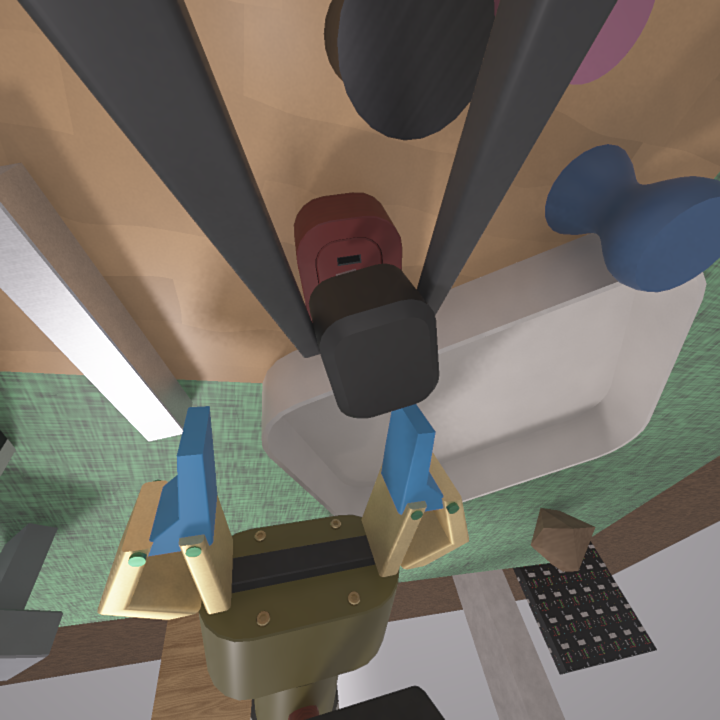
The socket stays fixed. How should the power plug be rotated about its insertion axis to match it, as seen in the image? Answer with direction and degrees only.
clockwise 6 degrees

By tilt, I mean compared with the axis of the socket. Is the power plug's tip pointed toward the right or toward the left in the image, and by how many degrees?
Toward the left, 4°

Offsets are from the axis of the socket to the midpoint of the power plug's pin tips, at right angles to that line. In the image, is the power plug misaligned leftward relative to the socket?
Yes

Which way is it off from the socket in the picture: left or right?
Left

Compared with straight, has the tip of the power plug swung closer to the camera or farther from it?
farther

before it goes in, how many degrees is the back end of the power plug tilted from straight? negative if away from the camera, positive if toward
+5°
